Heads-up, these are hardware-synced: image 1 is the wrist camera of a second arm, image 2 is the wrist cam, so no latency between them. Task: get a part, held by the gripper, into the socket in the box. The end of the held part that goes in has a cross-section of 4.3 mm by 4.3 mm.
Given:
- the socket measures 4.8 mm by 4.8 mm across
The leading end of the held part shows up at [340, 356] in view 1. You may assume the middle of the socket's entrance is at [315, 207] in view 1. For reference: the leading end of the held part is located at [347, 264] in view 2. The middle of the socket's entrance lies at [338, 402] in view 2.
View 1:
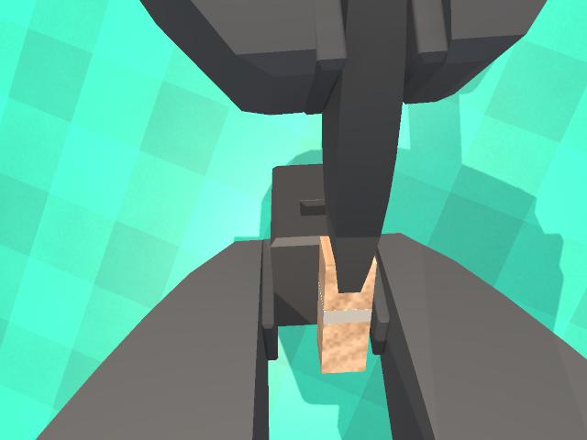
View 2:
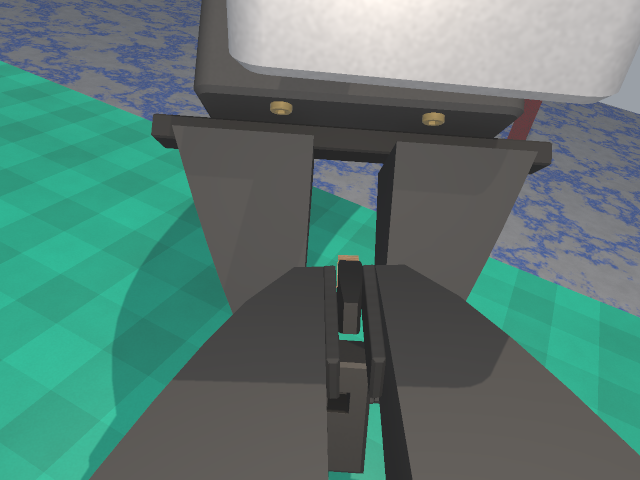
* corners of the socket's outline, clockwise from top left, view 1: [299, 200], [329, 199], [332, 214], [300, 215]
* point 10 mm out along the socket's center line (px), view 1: [314, 147]
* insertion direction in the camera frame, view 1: [0.04, 0.86, 0.51]
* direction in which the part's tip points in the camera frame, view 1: [0.00, 0.86, 0.51]
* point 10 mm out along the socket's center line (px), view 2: [340, 424]
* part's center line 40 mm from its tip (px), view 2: [350, 317]
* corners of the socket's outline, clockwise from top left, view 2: [328, 391], [350, 393], [348, 413], [326, 412]
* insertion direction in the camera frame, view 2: [0.00, -0.14, 0.99]
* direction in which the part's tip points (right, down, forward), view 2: [0.04, -0.13, 0.99]
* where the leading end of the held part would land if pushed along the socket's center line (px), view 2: [347, 264]
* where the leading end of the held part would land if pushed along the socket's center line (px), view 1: [339, 359]
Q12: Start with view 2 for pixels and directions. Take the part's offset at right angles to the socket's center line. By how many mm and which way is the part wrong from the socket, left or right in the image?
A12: 5.8 mm right
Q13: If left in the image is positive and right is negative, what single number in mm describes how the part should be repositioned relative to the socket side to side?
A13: +5.8 mm
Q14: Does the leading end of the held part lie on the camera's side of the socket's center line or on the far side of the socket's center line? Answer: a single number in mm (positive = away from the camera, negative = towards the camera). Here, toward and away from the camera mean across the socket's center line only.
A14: -30.7
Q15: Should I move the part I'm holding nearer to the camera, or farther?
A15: I should move it farther.
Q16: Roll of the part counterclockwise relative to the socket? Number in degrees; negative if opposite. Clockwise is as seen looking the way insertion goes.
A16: 2.1
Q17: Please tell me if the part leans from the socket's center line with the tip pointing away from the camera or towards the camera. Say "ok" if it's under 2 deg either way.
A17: ok
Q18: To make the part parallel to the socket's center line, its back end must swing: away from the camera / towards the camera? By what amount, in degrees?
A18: away, 0.5 deg
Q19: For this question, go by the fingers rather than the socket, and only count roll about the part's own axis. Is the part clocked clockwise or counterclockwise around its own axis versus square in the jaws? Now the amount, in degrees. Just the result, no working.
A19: clockwise, 3.4 deg
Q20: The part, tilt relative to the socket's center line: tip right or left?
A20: right
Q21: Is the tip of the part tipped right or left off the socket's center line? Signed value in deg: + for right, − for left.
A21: 2.3
